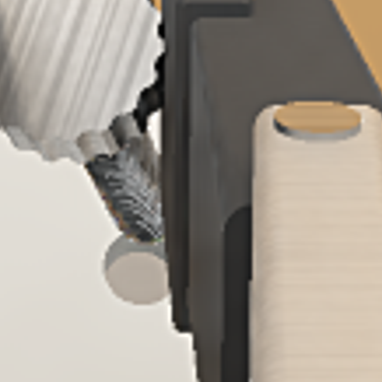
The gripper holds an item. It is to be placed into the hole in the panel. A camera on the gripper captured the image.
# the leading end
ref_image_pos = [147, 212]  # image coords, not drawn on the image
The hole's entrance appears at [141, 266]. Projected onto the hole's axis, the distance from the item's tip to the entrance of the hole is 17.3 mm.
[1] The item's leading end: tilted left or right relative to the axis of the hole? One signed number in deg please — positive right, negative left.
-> 11
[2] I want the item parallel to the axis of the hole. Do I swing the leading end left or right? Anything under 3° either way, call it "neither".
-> Left
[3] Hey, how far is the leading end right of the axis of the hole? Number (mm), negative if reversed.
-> 0.1
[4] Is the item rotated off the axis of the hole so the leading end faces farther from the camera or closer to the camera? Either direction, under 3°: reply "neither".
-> neither
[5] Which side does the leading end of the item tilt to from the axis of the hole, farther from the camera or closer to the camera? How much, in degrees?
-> 1° farther
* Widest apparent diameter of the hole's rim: 77 px
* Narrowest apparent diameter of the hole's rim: 75 px
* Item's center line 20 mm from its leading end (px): [108, 134]
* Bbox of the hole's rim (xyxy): [103, 229, 180, 305]
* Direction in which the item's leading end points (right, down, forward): [0.18, 0.49, 0.85]
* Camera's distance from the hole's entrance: 20.7 cm
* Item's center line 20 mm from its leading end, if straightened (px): [155, 131]
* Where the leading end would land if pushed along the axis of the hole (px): [142, 270]
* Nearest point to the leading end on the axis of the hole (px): [147, 208]
